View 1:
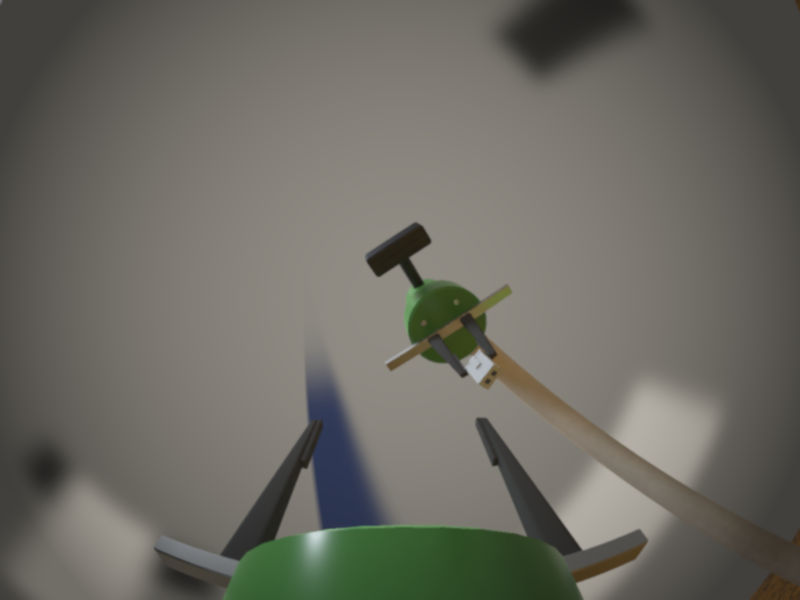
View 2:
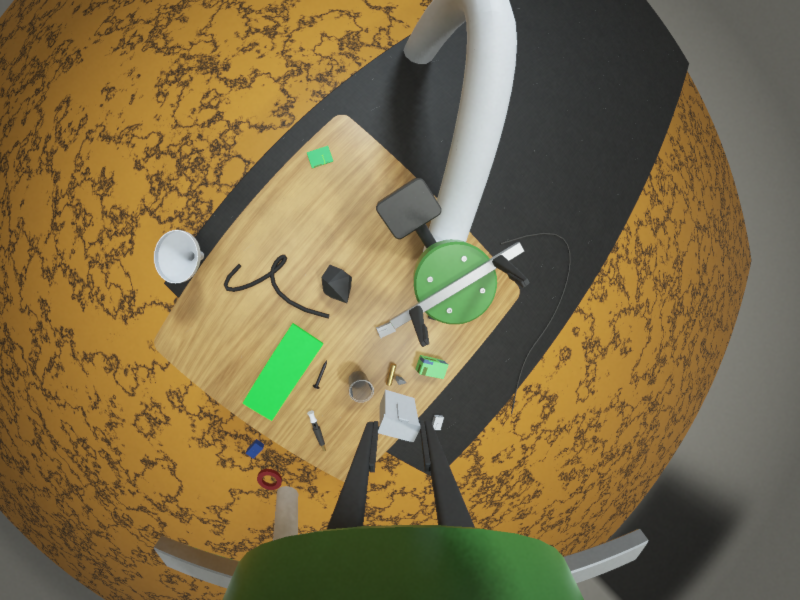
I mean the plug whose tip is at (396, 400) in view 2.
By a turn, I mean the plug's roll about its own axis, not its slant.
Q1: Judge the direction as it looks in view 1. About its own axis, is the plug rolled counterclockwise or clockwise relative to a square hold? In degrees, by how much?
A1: 21° counterclockwise
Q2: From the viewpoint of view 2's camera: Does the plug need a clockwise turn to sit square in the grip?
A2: No
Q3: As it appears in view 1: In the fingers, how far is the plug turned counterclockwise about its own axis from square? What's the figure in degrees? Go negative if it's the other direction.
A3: +21
